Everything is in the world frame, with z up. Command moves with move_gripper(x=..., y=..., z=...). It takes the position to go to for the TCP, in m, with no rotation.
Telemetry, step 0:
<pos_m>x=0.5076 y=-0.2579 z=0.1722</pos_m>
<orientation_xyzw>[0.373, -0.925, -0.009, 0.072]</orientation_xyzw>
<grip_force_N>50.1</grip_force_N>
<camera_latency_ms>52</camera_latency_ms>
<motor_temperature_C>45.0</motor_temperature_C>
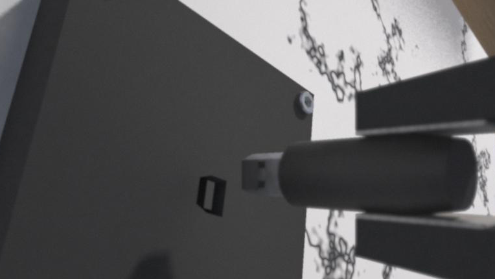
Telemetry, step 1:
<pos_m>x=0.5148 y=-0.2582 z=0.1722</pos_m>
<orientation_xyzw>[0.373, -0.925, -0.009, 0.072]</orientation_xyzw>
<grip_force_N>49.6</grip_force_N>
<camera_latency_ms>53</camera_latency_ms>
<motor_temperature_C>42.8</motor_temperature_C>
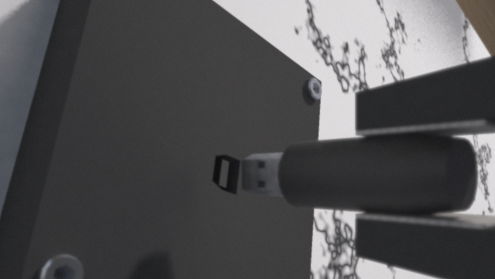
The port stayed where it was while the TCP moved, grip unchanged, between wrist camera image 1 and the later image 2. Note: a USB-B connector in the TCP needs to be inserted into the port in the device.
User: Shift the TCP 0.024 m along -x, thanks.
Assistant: move_gripper(x=0.4908, y=-0.2582, z=0.1722)
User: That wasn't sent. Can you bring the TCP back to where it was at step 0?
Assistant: move_gripper(x=0.5076, y=-0.2579, z=0.1722)
